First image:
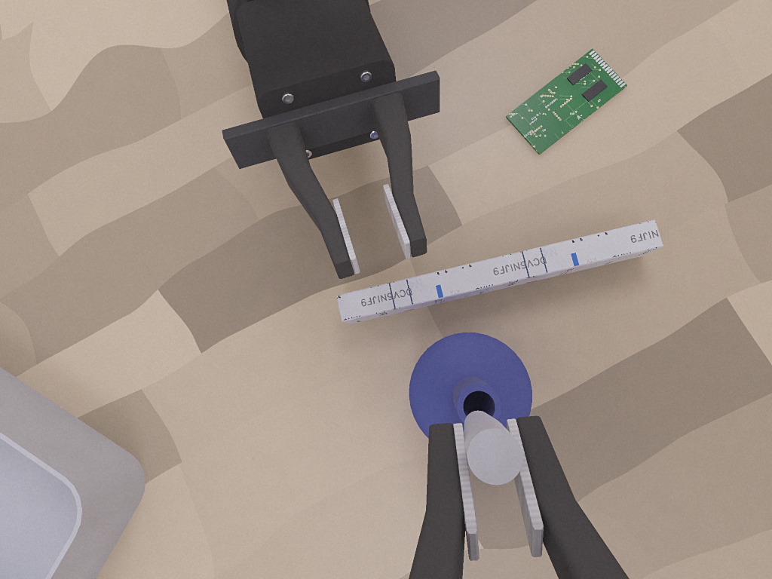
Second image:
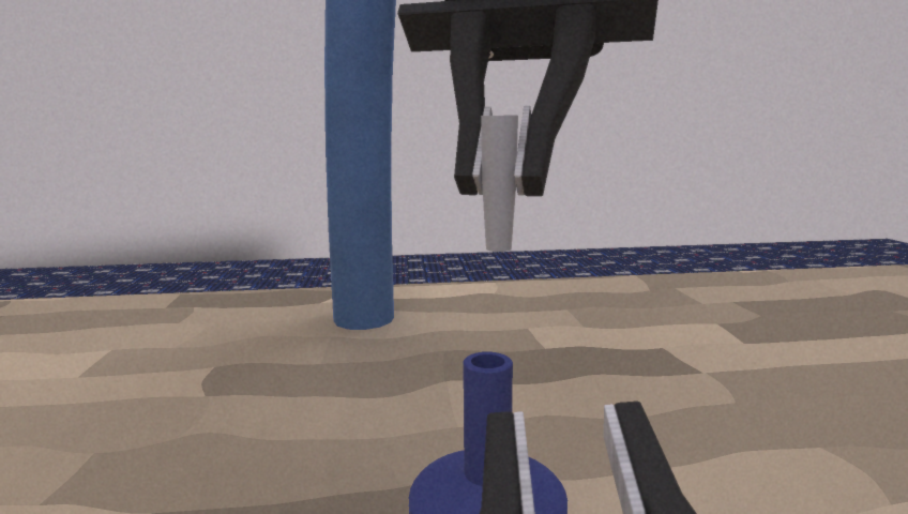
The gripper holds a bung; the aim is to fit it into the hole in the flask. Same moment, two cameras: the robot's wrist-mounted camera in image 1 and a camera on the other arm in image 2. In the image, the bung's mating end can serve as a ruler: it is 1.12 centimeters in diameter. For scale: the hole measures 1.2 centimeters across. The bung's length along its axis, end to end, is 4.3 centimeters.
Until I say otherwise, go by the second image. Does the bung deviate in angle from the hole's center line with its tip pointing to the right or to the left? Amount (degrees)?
0°
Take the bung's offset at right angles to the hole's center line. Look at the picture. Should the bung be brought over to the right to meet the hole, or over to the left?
left
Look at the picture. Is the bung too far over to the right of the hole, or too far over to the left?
right
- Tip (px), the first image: [478, 425]
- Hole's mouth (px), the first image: [479, 406]
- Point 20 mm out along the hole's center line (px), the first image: [483, 413]
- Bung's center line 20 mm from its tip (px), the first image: [484, 437]
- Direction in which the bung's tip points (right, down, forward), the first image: [0.10, 0.12, 0.99]
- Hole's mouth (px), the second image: [487, 361]
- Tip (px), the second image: [498, 249]
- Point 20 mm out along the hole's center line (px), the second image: [488, 307]
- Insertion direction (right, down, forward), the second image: [0.01, 0.97, 0.23]
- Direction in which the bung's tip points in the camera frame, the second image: [0.01, 0.97, 0.23]
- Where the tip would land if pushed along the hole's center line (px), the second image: [497, 361]
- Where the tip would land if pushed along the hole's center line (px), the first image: [469, 408]
